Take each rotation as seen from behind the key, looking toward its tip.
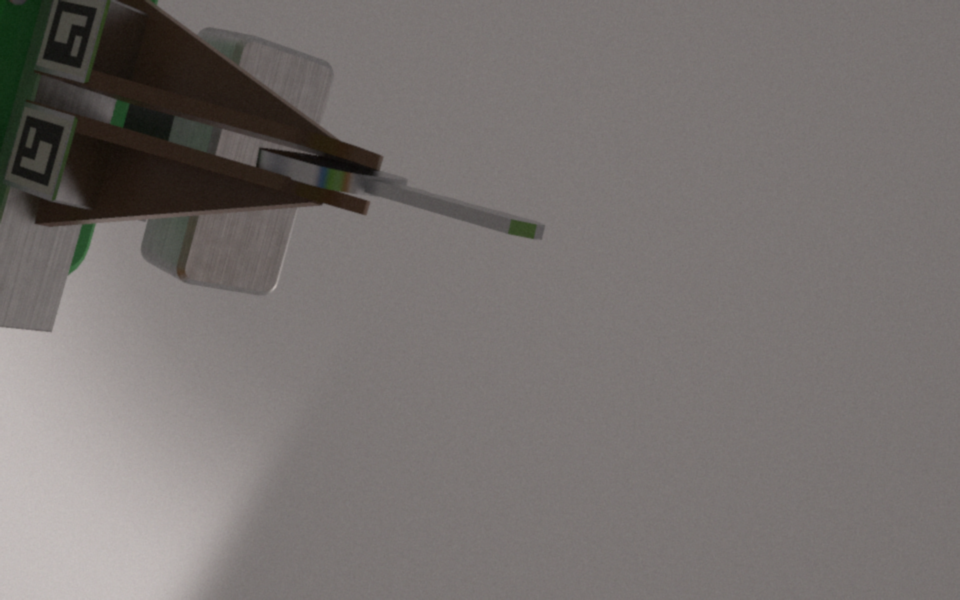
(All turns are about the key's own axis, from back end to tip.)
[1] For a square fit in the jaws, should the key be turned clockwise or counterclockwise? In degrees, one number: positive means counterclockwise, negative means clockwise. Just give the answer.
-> 7
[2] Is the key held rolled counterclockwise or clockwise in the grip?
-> Clockwise
